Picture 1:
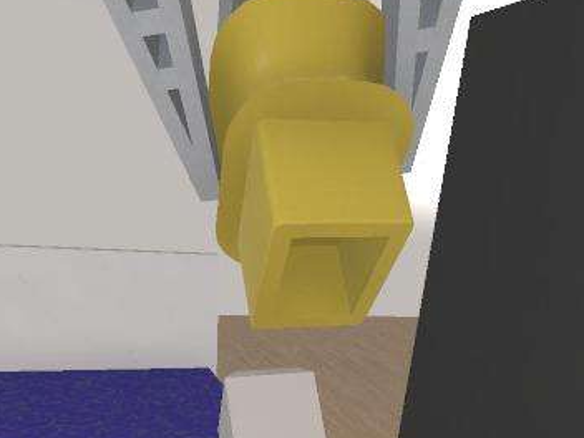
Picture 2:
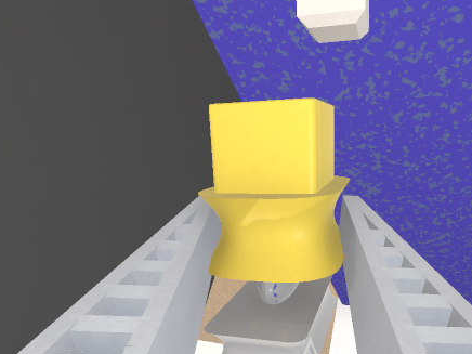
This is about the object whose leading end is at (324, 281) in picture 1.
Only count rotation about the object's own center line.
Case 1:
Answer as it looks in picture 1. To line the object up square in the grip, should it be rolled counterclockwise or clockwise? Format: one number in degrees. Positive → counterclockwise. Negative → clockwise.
15
